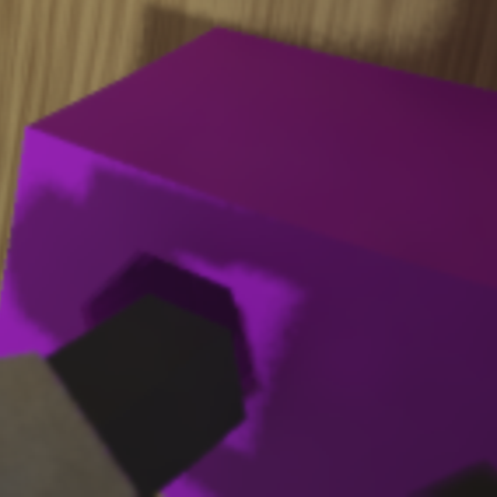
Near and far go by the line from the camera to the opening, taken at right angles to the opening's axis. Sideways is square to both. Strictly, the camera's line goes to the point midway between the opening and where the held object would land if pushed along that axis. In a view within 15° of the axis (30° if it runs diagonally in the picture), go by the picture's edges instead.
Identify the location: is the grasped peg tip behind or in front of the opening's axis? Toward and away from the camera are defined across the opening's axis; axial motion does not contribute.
In front
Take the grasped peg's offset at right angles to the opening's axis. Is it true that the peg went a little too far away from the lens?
No
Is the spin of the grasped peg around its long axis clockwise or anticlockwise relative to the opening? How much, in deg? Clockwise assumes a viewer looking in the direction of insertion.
0 degrees
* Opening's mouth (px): [164, 345]
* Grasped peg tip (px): [166, 381]
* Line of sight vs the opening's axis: 43 degrees
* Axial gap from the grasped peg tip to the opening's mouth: 5.6 mm
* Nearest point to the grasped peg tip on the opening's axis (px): [138, 366]
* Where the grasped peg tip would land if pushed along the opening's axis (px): [192, 359]
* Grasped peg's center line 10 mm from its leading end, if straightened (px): [116, 421]
